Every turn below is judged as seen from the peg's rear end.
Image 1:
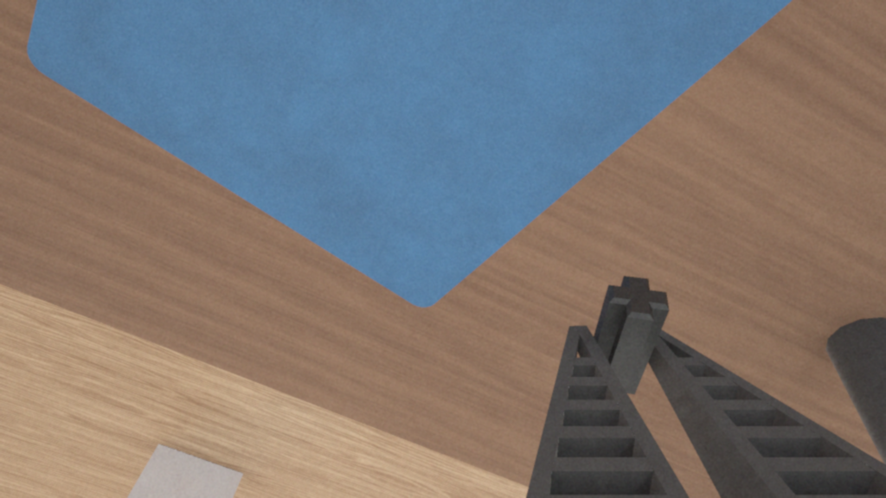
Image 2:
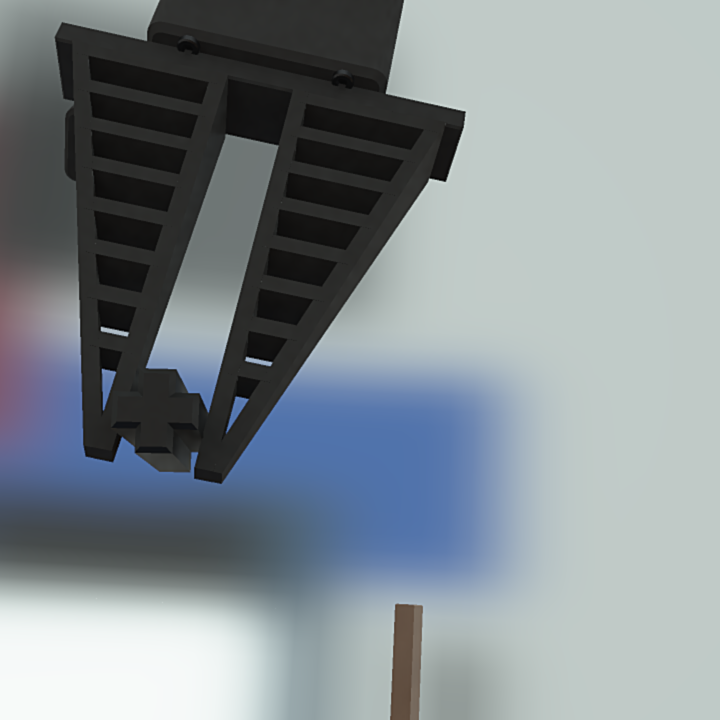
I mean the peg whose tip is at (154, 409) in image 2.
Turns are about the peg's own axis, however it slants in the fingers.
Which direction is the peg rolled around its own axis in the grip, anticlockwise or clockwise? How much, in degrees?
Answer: clockwise, 10°

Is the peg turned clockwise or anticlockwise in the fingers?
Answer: clockwise
